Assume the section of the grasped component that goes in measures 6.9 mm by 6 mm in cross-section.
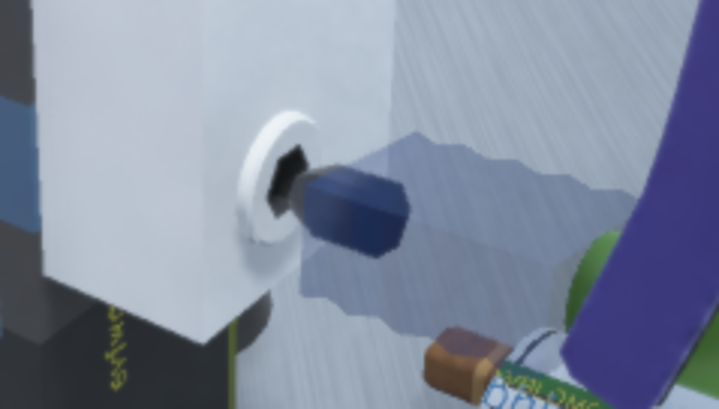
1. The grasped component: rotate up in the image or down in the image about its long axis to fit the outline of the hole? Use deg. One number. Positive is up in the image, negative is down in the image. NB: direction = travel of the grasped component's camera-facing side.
-7

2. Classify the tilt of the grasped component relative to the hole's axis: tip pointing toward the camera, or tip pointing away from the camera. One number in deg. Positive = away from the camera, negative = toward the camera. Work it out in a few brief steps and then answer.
If it were straight, the grasped component would be seen about 64° from end-on
It's seen about 60° from end-on
Its tail end leans 64 - 60 = 4° toward the camera, so its tip points away from the camera
Answer: 4

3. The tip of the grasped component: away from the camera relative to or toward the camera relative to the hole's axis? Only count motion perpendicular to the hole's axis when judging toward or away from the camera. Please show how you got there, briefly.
Tip at [301, 192], hole at [288, 181]
Gap along the axis ≈ 3.8 mm
Pushed straight in, it lands at [265, 179]
Its miss has a component of 22.4 px toward the camera
Scale that way ≈ 5.04 px/mm
Offset = 22.4 / 5.04 = 4.4 mm
Answer: toward

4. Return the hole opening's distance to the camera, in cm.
16.5 cm

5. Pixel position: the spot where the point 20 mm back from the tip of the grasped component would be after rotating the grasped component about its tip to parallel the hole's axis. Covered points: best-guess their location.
[512, 266]

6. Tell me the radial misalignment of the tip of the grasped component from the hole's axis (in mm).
4.5 mm
